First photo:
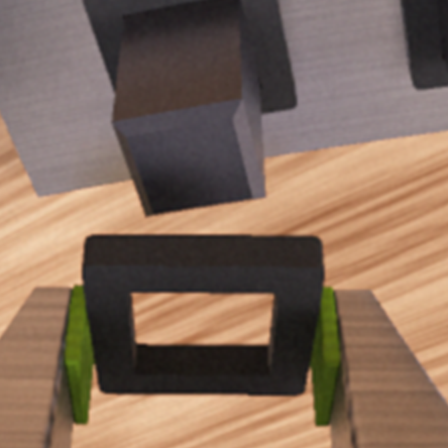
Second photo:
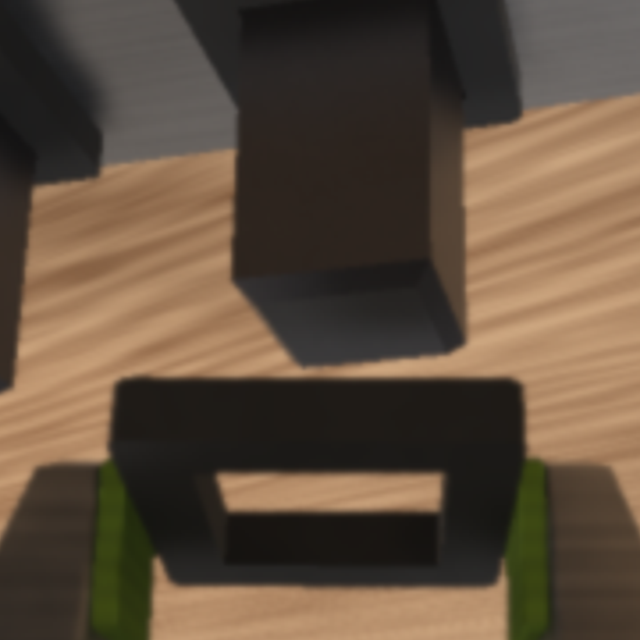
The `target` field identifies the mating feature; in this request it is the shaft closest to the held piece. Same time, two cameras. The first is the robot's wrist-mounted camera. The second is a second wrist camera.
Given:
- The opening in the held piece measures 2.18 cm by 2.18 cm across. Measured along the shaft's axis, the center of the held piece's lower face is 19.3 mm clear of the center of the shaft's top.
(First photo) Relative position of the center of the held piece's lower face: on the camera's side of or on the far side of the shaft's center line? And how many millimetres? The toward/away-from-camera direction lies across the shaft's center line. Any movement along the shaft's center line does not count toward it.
Far side, 11 mm
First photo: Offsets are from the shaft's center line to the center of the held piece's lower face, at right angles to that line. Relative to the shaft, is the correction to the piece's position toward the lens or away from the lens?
Toward the lens
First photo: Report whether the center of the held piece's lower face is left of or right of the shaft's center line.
Right
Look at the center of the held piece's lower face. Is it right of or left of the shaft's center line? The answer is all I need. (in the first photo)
Right
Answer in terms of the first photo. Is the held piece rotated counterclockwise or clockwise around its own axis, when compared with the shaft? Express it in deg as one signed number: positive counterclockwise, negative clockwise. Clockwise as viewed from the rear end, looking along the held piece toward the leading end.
-13
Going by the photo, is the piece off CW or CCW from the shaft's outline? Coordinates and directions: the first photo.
It's off 13° CW.
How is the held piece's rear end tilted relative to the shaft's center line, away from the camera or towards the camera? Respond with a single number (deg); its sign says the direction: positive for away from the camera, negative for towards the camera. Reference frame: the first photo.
6
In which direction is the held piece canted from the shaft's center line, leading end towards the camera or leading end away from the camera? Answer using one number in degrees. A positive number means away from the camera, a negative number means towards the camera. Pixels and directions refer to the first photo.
-6
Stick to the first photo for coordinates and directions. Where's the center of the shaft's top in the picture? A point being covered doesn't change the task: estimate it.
(191, 168)
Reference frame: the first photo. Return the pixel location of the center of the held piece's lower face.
(202, 304)
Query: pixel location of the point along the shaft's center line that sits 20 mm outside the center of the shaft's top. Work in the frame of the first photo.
(189, 254)
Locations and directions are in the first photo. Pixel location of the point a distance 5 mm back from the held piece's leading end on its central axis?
(202, 330)
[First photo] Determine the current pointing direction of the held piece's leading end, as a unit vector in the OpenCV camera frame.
[0.01, -0.84, 0.54]
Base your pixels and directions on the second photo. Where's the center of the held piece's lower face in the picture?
(328, 464)
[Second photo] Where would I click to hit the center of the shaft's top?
(355, 331)
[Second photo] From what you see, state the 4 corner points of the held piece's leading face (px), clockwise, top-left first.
(109, 374), (526, 375), (495, 534), (175, 533)
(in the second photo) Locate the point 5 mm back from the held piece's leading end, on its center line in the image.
(326, 512)
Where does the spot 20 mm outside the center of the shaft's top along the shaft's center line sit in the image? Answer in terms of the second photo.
(353, 507)
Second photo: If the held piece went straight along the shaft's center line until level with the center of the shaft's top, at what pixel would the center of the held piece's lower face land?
(331, 281)
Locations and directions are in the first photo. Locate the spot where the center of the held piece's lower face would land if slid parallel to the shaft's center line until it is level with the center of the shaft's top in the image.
(203, 221)
